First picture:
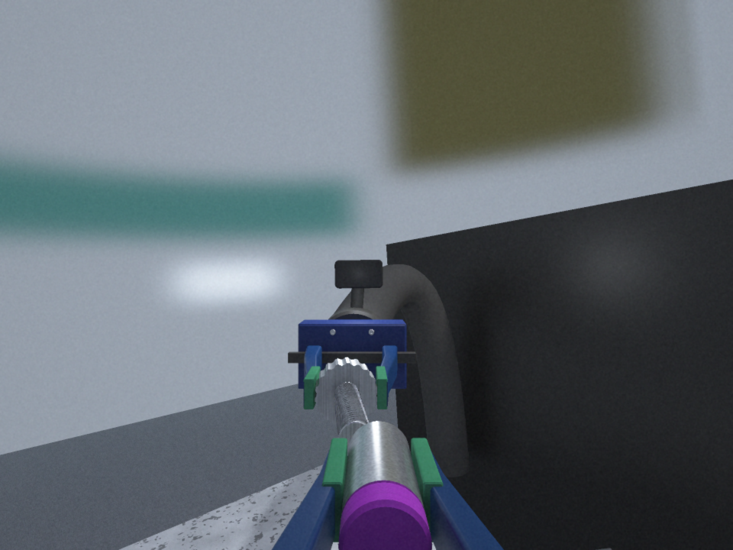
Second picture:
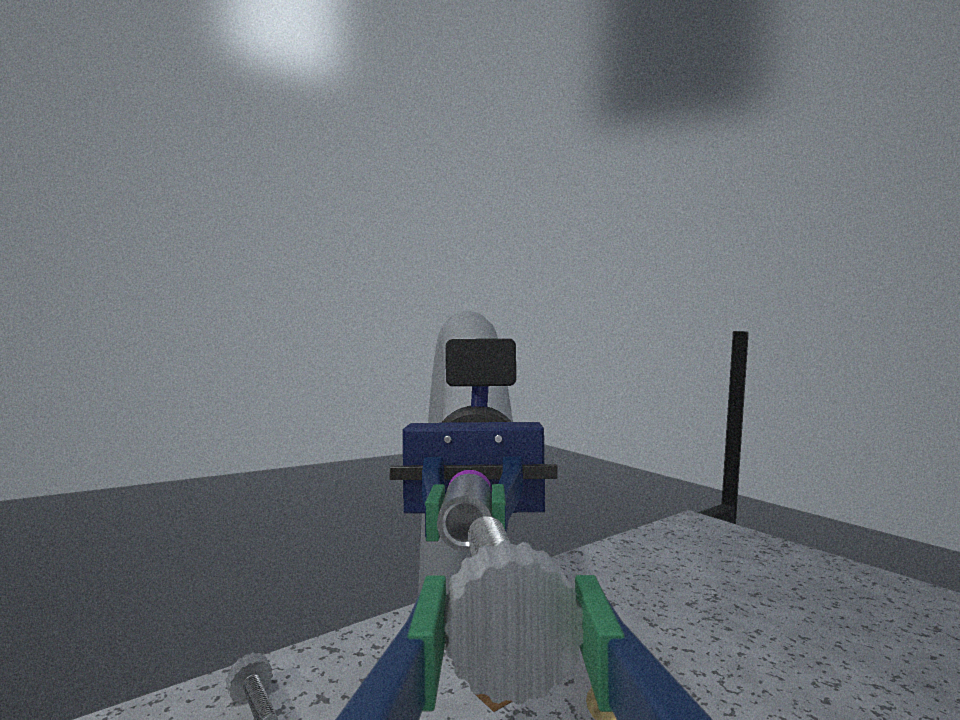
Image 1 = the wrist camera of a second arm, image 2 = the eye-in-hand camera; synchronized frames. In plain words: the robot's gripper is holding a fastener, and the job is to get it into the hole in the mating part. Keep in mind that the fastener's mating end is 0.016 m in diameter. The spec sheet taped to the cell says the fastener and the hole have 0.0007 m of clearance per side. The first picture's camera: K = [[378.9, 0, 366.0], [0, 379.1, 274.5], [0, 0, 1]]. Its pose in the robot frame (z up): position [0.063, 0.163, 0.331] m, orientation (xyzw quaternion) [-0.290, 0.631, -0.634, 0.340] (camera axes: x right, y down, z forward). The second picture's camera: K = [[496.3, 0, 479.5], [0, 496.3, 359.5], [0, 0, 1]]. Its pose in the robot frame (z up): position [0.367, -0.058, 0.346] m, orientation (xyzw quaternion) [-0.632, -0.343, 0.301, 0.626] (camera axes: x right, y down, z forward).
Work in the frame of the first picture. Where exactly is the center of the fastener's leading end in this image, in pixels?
(355, 439)
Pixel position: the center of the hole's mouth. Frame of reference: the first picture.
(378, 451)
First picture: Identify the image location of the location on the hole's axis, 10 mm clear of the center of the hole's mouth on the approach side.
(377, 441)
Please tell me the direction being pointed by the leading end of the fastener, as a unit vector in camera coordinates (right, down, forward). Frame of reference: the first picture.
[0.11, 0.00, -0.99]
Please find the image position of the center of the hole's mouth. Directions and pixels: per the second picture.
(464, 523)
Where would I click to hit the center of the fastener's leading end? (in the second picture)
(486, 534)
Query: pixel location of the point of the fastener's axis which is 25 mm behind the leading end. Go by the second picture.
(493, 557)
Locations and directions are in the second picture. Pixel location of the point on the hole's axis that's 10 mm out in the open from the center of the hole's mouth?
(463, 531)
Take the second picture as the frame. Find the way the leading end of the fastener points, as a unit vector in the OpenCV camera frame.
[-0.09, 0.01, 1.00]
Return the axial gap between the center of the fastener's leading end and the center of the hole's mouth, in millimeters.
12.5
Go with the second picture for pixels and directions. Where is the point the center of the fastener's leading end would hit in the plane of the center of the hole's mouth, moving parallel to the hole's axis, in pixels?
(486, 524)
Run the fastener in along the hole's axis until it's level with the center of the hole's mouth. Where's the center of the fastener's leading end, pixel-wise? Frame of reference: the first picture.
(354, 452)
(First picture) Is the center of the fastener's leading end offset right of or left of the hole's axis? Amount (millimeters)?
9.7 mm left
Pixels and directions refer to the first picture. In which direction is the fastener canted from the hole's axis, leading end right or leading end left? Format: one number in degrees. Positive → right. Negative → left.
7
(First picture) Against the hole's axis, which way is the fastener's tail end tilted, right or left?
Left
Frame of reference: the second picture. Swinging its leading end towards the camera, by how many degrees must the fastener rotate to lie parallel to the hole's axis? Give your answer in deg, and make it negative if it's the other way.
1
